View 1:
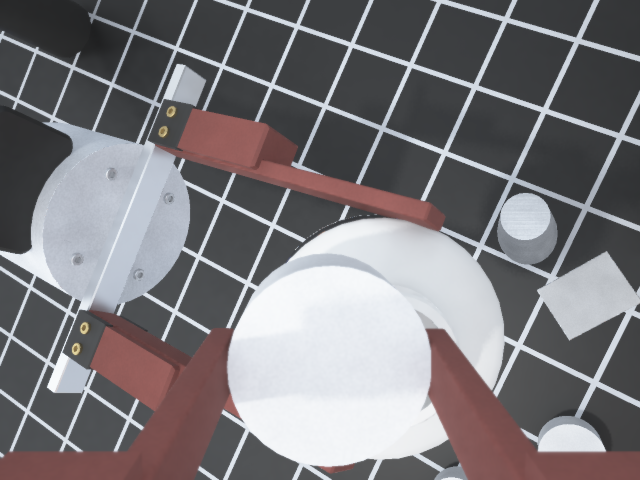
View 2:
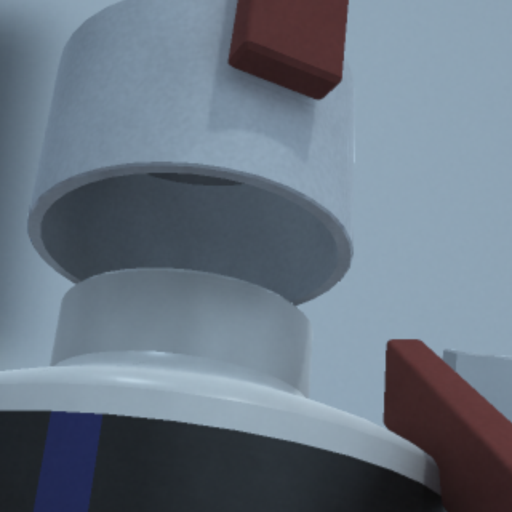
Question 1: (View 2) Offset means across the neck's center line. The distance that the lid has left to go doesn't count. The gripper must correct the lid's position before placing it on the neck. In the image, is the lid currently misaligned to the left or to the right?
To the left

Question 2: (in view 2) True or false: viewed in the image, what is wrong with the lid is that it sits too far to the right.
False

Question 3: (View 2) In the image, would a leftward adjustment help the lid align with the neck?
No

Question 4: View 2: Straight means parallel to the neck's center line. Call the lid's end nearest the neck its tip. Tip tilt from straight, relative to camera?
1.9° toward the camera.

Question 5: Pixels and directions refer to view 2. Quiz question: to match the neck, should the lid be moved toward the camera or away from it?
Away from it

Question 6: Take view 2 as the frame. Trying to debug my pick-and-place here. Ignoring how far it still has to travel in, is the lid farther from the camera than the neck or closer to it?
Closer

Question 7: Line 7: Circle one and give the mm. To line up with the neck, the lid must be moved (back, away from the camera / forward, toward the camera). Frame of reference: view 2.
Back, away from the camera, 18.5 mm
